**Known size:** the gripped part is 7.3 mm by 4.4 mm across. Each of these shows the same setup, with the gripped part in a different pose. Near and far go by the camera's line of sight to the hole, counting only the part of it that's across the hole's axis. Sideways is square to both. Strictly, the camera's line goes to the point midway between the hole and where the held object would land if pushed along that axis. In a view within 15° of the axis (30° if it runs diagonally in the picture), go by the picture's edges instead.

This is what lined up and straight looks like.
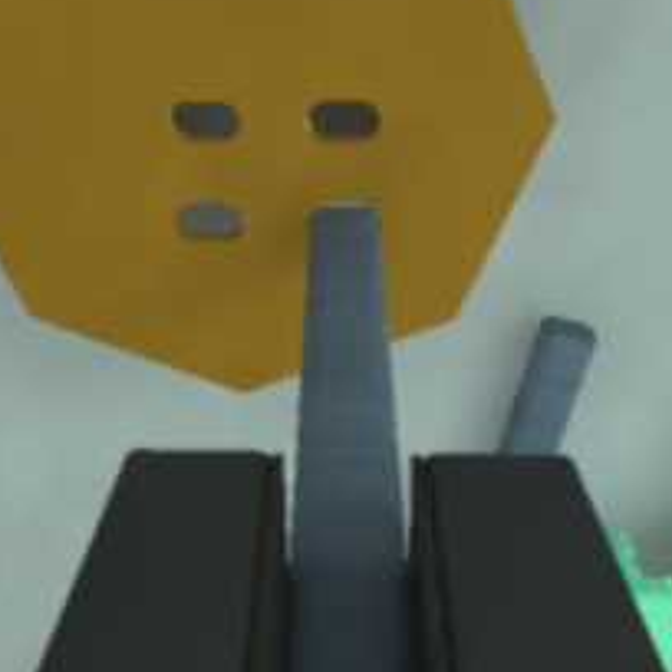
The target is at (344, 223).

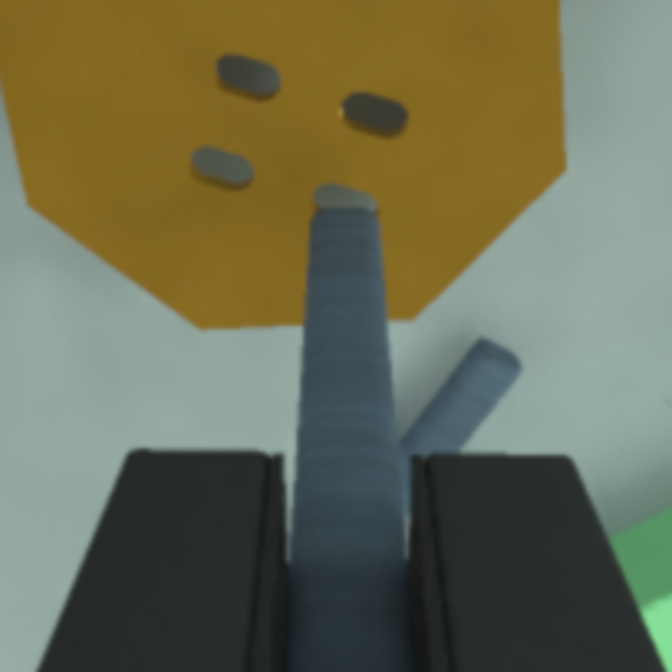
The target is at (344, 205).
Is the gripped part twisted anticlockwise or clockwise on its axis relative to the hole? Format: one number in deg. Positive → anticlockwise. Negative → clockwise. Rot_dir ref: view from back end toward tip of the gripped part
17
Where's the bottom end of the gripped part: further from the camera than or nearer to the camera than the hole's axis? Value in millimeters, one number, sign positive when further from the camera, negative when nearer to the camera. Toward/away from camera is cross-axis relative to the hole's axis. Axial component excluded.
-1.2
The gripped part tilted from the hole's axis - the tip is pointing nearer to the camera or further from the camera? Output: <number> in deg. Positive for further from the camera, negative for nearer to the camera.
2
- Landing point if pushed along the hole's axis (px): (346, 196)
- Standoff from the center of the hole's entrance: 6.0 mm

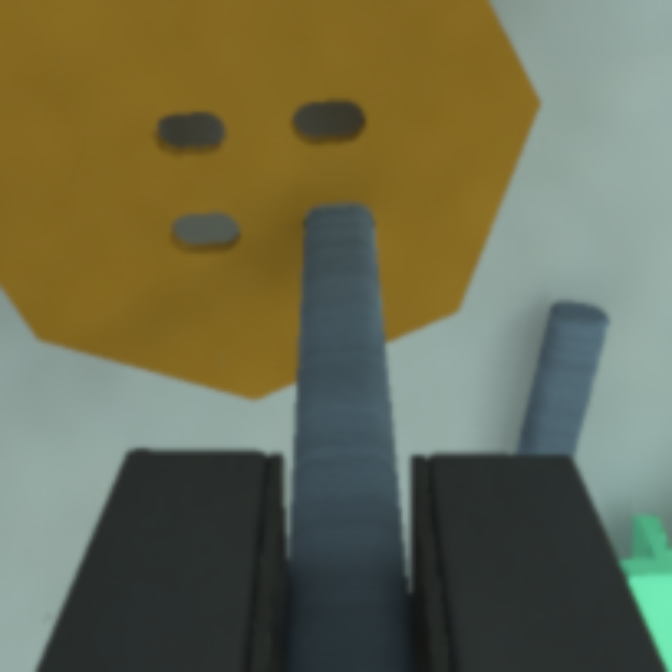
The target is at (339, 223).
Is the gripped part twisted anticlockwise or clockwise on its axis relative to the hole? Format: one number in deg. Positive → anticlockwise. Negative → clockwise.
0
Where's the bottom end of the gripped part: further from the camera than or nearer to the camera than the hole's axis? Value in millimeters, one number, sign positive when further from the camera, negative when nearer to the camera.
0.0
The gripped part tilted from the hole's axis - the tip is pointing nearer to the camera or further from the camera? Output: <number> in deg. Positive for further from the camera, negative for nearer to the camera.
0
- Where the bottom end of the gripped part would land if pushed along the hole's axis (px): (339, 223)
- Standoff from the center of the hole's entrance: 0.2 mm

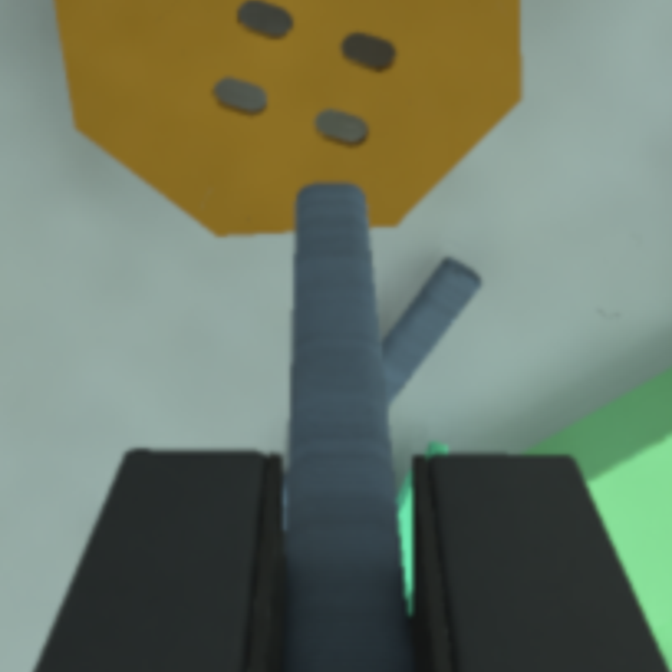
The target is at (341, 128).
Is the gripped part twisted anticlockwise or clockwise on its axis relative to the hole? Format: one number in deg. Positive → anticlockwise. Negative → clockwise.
19
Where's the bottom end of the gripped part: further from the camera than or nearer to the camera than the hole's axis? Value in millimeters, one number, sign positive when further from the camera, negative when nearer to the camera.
-4.4
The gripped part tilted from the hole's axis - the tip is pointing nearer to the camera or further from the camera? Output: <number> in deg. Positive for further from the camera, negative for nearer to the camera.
-4
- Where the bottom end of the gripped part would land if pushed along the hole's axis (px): (332, 97)
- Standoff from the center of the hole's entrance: 29.5 mm

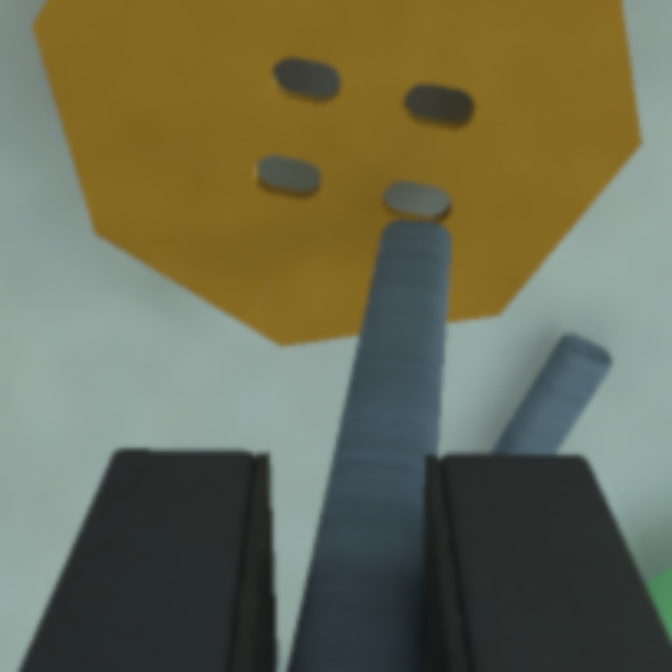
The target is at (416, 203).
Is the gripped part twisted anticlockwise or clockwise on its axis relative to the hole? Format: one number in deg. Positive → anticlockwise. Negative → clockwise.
11
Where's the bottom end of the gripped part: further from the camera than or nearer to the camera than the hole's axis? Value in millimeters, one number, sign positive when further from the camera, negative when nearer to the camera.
1.5
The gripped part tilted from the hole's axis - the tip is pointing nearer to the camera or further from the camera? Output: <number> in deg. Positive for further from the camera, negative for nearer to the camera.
2
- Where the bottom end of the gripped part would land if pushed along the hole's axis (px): (414, 215)
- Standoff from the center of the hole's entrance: 4.9 mm

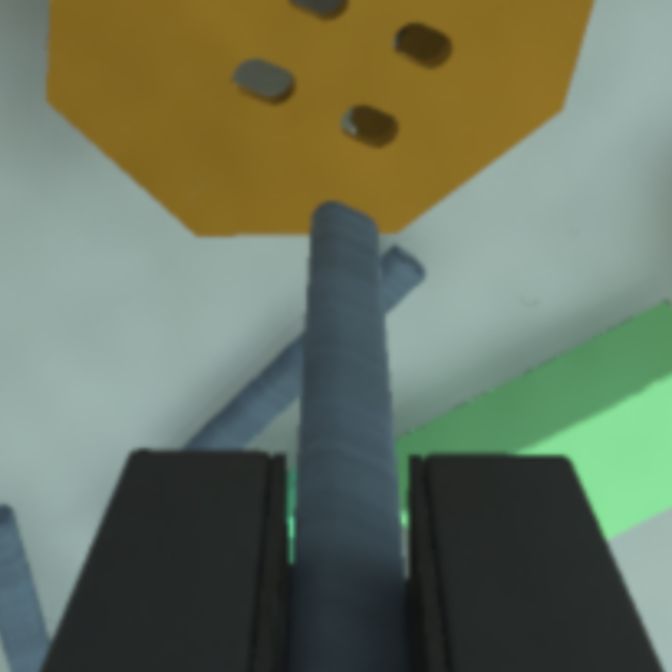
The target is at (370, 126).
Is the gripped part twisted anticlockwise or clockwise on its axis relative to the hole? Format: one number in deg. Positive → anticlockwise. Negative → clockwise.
4
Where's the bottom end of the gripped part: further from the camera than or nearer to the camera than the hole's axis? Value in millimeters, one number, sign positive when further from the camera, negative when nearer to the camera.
0.9
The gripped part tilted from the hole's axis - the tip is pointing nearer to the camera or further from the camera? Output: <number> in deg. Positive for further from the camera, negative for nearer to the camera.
14
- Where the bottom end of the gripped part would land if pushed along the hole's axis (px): (316, 160)
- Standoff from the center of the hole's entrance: 12.1 mm

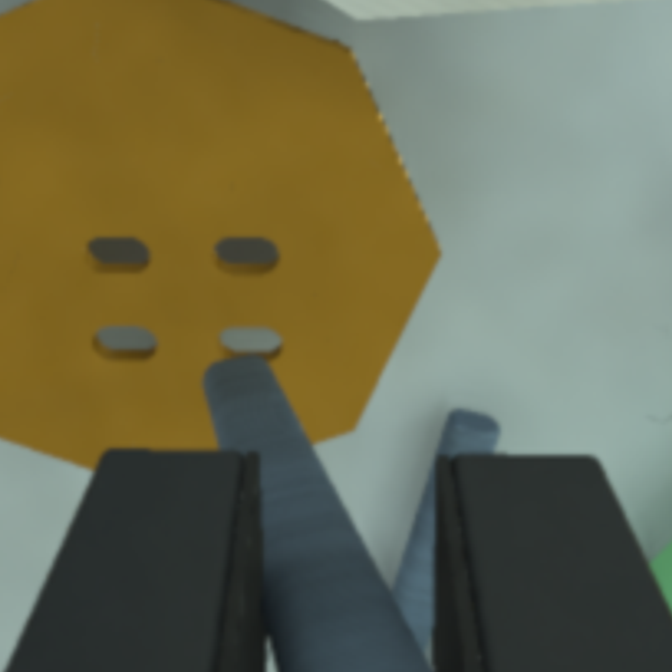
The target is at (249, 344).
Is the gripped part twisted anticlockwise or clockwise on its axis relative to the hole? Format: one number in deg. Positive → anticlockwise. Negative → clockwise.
6
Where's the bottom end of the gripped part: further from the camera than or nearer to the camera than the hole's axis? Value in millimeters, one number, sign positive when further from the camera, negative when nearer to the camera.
-1.4
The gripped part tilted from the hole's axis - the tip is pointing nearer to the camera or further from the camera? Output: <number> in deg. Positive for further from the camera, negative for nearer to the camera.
24
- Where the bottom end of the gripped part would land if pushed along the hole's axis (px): (243, 333)
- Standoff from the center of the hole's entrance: 7.6 mm

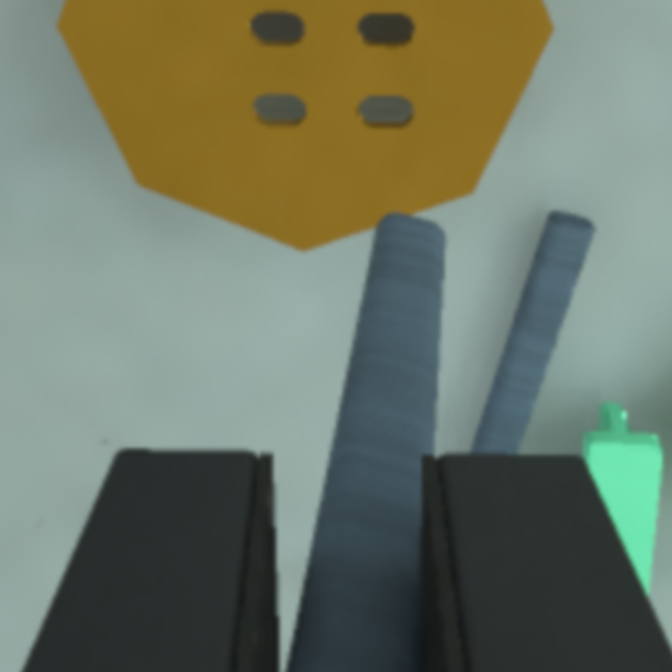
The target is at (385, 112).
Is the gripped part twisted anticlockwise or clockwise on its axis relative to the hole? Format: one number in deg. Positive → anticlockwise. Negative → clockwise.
-12
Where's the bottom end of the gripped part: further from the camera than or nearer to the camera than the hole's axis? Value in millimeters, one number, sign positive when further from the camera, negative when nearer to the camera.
2.1
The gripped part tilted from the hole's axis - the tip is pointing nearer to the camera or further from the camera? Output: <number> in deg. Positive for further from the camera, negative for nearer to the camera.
1
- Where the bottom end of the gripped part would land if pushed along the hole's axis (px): (407, 127)
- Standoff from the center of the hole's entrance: 29.0 mm
